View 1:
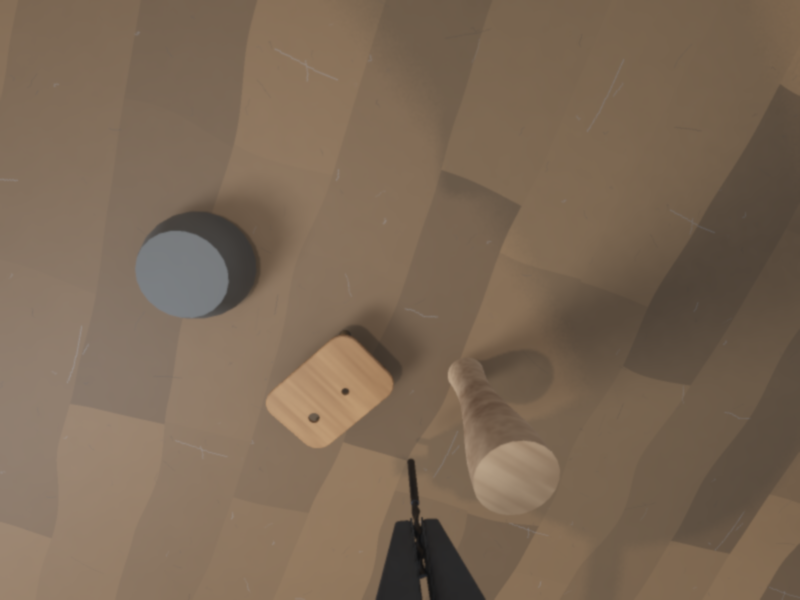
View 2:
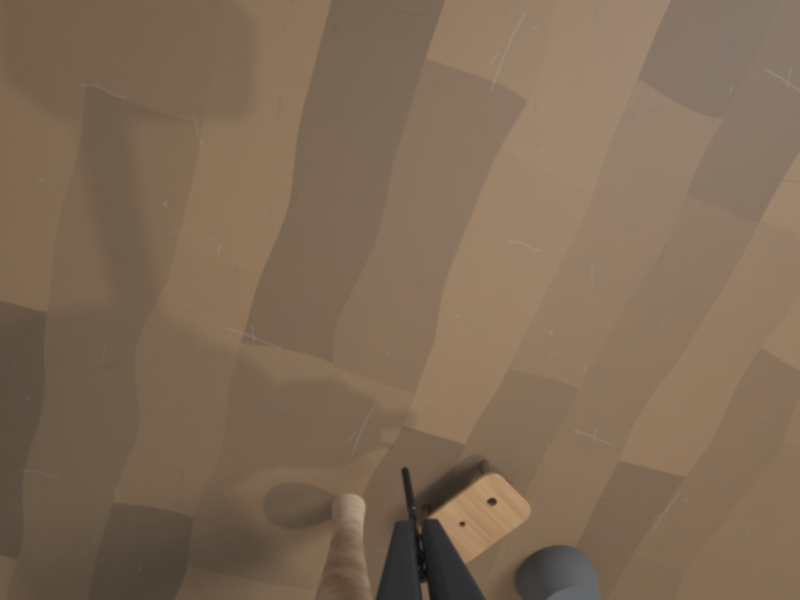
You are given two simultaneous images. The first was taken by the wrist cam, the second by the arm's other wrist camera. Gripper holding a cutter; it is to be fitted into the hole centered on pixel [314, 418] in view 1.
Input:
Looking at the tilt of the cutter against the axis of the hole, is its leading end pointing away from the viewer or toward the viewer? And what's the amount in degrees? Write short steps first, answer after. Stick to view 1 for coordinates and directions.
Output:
If it were straight, the cutter would be seen about 38° from end-on
It's seen about 39° from end-on
Its back end leans 39 - 38 = 1° away from the viewer, so its leading end points toward the viewer
So: 1° toward
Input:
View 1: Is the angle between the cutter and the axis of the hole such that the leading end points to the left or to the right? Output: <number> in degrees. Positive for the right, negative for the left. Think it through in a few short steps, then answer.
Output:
Leading end at (410, 461)
50 mm back along its center line: (421, 568)
If it were straight, that would be at (426, 565)
The difference has a component of 4.6 px to the left
At about 3.21 px/mm, that's 4.6 / 3.21 = 1.4 mm
Its back end leans asin(1.4 / 50) = 2° that way, so its leading end points to the right
So: 2
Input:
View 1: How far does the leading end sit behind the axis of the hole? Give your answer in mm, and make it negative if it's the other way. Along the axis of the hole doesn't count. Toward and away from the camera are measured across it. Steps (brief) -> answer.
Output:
View 1: leading end at (410, 461), hole at (314, 418)
View 2: leading end at (404, 470), hole at (491, 502)
Let g be the gap along the axis, d the offset away from view 1's camera, and s the offset to the right in view 1
s ≈ 40.2 mm
In view 1 it looks 10.4 mm out along the axis: 0.54 g + 0.83 d - 0.17 s = 10.4
In view 2 it looks -22.3 mm out along the axis: 0.7 g - 0.66 d - 0.27 s = -22.3
Solving: g = 2.0 mm, d = 19.5 mm
So: 19.5
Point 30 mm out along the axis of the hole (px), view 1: (303, 466)
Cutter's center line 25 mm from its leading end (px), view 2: (412, 513)
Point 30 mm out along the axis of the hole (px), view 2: (513, 560)
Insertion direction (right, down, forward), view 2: [-0.07, -0.28, 0.96]
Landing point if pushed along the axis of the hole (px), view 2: (404, 466)
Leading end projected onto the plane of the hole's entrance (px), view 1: (410, 457)
